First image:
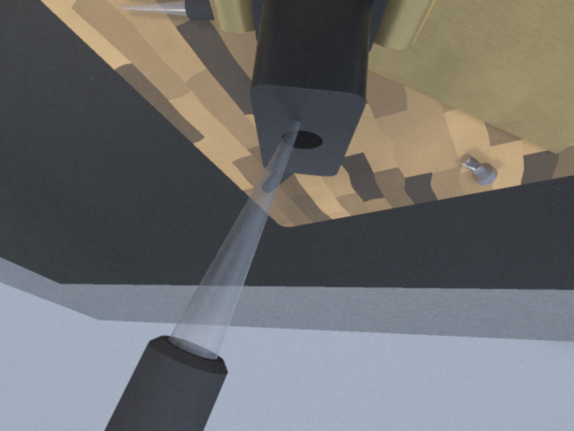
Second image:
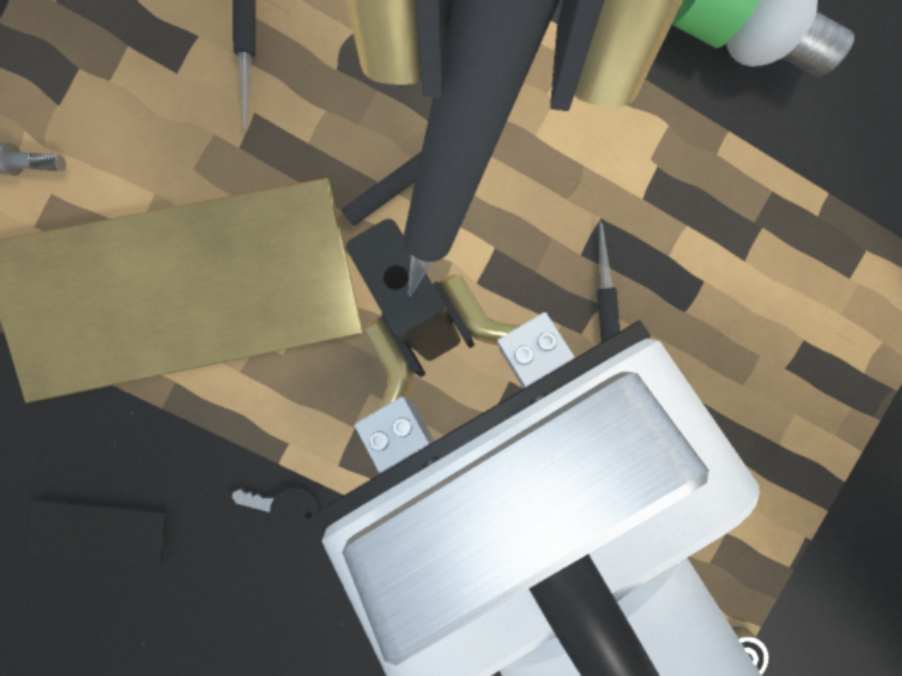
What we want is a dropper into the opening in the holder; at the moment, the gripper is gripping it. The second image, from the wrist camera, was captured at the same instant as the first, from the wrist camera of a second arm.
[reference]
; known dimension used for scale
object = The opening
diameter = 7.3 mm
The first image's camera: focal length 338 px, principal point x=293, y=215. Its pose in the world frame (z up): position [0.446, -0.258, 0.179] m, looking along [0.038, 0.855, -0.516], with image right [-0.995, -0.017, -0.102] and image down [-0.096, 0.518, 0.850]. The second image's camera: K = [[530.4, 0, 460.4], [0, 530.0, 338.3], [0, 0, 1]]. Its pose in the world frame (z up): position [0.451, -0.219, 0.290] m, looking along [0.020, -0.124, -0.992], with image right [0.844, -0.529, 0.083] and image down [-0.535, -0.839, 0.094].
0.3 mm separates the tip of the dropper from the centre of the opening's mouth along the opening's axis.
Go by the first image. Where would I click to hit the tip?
x=296, y=122
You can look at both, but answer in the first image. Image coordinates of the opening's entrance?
x=302, y=140
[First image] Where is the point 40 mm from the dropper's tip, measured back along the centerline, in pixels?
x=178, y=380
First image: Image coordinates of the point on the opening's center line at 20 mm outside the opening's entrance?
x=290, y=252
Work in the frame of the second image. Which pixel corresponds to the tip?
x=410, y=294
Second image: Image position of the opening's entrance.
x=395, y=277
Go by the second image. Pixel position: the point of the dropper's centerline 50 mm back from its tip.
x=437, y=210
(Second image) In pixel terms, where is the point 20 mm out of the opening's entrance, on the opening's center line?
x=379, y=254
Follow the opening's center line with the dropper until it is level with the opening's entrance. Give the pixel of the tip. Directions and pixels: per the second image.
x=410, y=294
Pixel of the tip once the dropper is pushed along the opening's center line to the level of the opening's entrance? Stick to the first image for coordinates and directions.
x=296, y=121
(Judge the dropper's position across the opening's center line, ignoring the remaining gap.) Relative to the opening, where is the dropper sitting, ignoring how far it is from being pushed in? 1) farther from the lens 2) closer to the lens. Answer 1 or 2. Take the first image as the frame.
2
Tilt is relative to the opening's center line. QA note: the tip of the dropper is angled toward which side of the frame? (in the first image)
Right
